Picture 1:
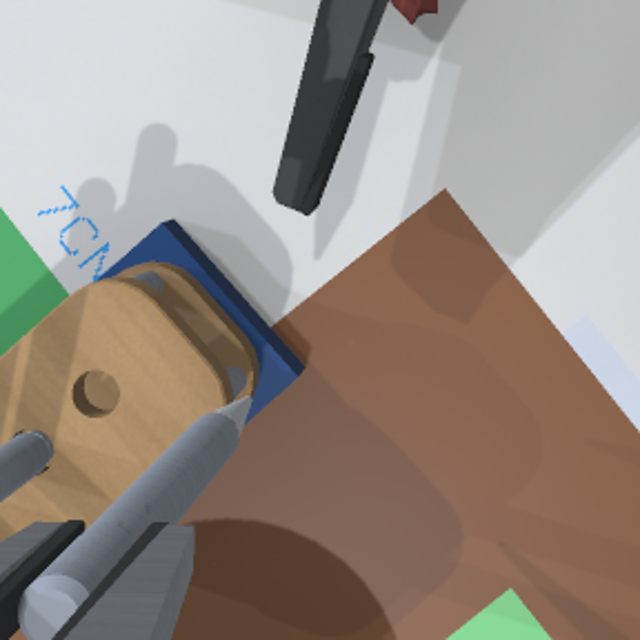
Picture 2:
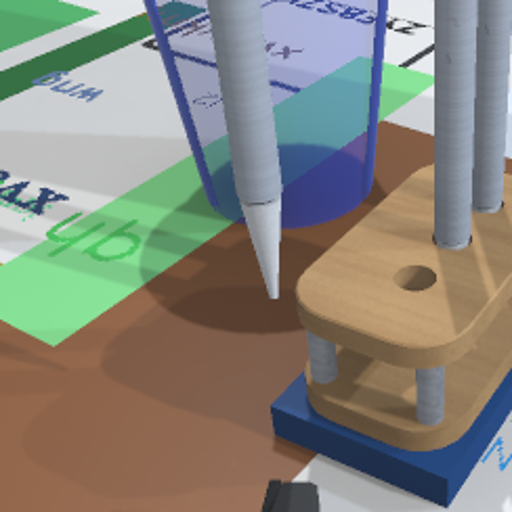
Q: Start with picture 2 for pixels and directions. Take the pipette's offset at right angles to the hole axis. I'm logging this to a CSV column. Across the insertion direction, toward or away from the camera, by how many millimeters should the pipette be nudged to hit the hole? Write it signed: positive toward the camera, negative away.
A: -5.2

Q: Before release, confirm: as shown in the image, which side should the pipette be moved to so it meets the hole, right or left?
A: Right

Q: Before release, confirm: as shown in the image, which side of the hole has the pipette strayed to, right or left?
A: Left
